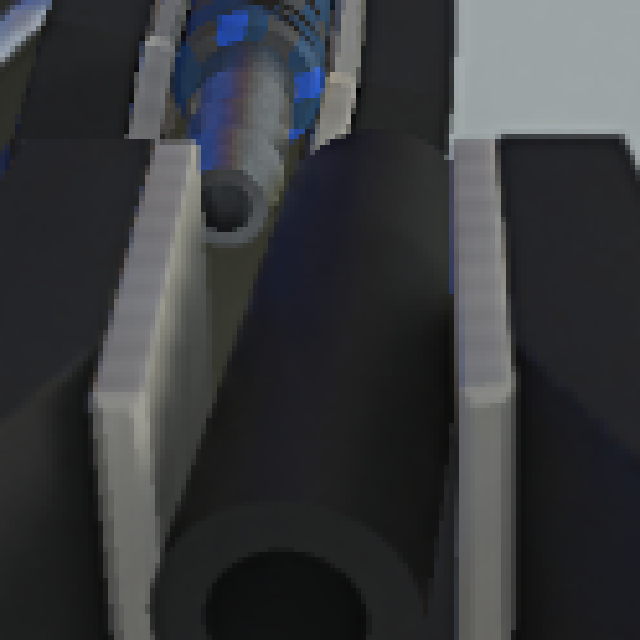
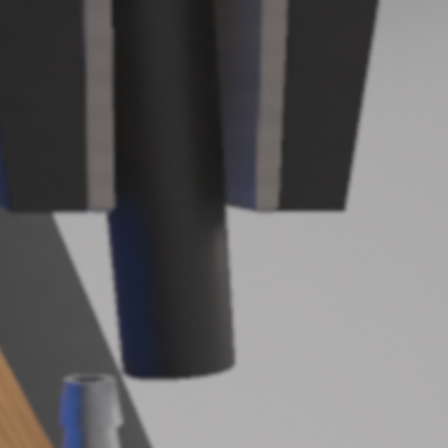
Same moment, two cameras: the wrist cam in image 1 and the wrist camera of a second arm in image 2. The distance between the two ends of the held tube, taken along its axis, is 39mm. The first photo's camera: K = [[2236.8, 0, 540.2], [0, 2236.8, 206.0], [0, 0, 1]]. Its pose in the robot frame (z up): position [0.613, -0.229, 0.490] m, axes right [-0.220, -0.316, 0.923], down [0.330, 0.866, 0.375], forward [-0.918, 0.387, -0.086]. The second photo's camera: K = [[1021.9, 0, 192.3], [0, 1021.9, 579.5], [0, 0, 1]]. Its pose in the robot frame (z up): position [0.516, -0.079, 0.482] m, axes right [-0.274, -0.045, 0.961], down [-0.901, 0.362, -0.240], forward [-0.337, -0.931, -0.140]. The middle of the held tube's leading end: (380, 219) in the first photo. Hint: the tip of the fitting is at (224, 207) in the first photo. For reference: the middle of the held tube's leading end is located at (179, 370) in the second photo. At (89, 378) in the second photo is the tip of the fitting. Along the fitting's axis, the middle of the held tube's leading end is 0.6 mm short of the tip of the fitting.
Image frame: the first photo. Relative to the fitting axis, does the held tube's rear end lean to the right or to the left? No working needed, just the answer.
Left
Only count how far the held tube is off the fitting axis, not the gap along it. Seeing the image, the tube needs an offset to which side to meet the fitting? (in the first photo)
The left
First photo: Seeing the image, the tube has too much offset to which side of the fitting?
The right
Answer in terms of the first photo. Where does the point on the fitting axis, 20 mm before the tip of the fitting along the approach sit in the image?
(190, 386)
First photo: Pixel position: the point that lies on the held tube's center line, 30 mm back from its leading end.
(313, 506)
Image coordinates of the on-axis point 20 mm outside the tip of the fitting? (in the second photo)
(82, 149)
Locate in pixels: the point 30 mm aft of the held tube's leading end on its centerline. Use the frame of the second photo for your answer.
(151, 17)
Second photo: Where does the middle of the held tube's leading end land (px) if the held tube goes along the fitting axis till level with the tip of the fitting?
(179, 376)
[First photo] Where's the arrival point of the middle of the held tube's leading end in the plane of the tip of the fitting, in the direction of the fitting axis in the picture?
(381, 215)
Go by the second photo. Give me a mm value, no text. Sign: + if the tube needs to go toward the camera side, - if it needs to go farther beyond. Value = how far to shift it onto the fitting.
1.2
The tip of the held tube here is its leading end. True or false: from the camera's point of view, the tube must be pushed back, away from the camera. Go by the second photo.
False
